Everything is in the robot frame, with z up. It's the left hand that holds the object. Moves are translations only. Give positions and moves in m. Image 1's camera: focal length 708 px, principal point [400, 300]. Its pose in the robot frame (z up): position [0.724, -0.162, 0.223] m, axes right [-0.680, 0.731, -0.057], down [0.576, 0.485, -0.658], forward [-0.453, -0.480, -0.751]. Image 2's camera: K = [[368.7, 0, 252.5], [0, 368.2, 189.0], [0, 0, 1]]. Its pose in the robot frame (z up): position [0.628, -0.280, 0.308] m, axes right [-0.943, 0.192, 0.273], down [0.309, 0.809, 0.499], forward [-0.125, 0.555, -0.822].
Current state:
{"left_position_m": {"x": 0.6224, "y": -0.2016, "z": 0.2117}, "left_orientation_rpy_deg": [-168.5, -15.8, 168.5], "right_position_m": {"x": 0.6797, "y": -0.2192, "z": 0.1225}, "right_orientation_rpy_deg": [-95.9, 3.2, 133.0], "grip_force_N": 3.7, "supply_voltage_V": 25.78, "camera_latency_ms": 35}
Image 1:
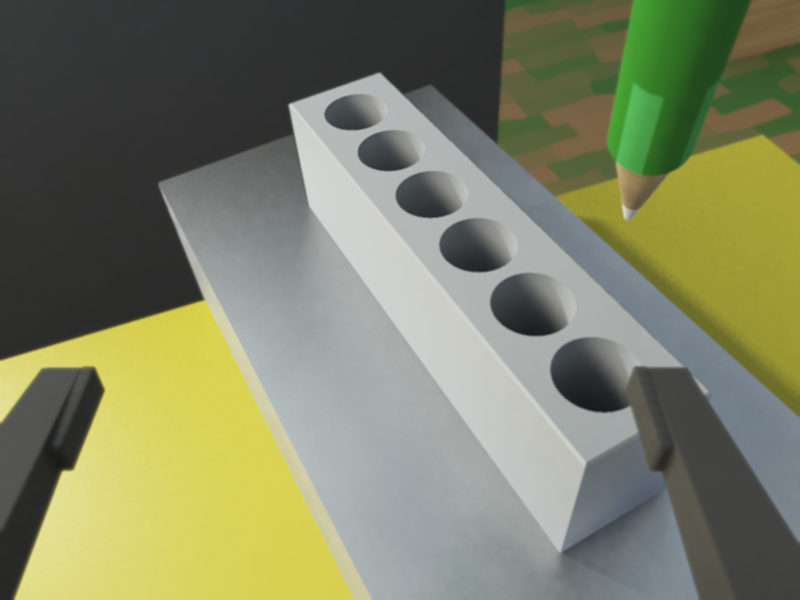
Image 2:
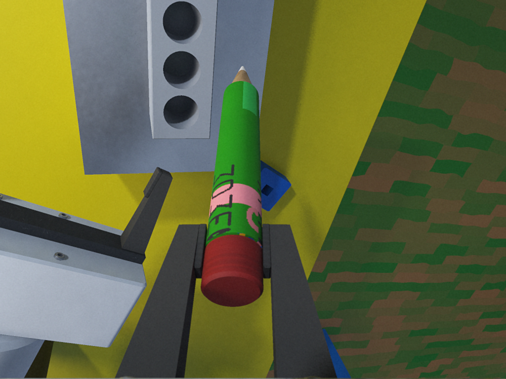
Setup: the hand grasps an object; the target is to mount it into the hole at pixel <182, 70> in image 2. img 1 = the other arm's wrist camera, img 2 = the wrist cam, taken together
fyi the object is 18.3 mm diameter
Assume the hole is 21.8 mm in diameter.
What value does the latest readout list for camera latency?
35 ms
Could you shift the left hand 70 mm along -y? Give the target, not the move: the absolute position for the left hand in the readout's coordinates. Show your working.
Now at {"x": 0.6224, "y": -0.2016, "z": 0.2117}
Move by {"x": 0.0000, "y": -0.0700, "z": 0.0000}
x: 0.6224 + 0.0000 = 0.6224
y: -0.2016 - 0.0700 = -0.2716
z: 0.2117 + 0.0000 = 0.2117
So: {"x": 0.6224, "y": -0.2716, "z": 0.2117}
